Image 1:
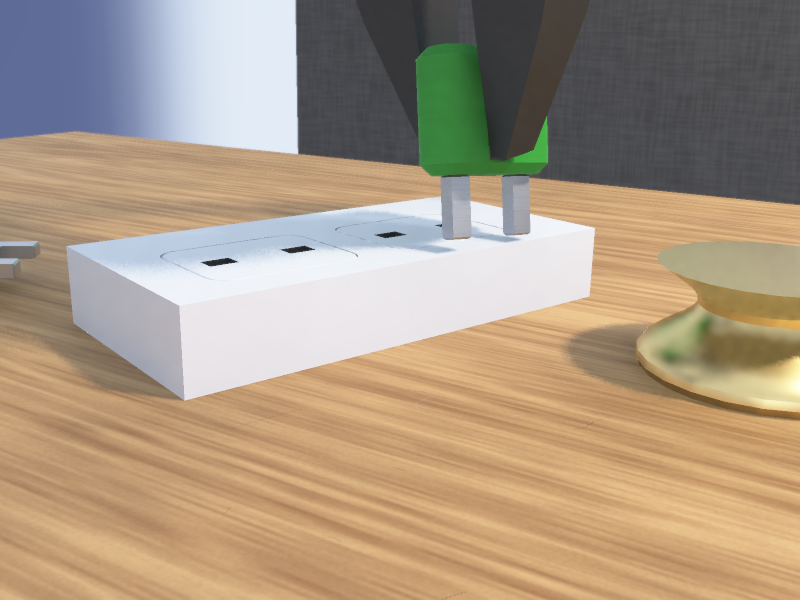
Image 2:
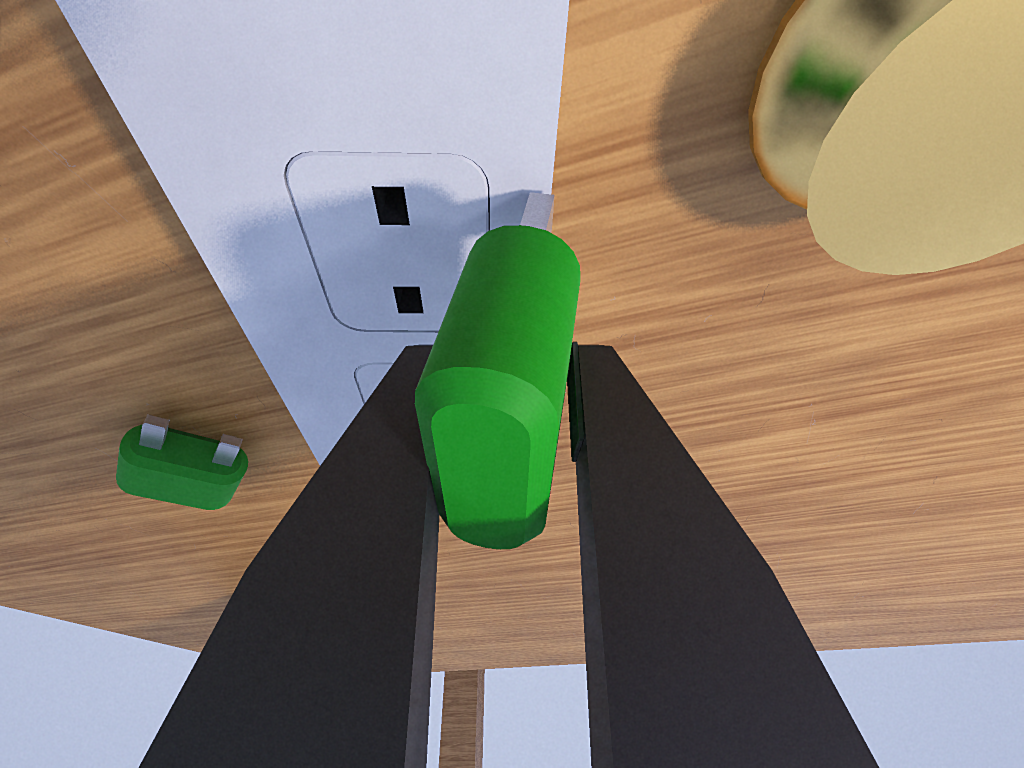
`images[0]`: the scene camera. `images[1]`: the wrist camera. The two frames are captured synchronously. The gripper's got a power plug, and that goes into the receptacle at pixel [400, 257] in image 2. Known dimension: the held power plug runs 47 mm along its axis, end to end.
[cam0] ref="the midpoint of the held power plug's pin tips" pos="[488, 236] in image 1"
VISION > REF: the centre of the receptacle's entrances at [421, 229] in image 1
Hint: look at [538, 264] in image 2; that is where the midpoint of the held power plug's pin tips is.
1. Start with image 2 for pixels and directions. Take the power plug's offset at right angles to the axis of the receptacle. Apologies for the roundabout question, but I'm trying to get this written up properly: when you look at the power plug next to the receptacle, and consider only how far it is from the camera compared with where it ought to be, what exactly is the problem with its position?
It's too close to the camera

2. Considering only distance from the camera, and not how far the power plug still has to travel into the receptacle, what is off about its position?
It is too close to the camera

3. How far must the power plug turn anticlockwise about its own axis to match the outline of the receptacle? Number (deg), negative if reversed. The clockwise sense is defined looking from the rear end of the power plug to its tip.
-1
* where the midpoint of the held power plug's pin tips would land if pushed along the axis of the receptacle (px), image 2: [537, 255]
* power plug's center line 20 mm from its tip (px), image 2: [519, 340]
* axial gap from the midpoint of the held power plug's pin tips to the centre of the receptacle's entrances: 2.5 mm

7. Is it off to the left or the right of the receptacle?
right

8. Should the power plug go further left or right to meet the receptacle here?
left
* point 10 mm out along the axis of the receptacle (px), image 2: [393, 295]
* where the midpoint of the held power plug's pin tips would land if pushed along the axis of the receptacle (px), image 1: [487, 246]

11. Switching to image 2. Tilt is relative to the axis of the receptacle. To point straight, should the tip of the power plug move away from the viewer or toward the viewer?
toward

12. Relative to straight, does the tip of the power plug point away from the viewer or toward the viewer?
away
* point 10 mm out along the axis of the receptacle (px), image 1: [421, 194]
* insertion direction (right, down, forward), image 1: [-0.01, 0.96, 0.29]

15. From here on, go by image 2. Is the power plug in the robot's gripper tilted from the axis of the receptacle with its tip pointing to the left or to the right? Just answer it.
right
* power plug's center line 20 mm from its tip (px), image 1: [485, 158]
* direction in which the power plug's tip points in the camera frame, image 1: [0.04, 0.99, 0.10]
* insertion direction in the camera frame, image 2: [0.00, -0.80, 0.60]
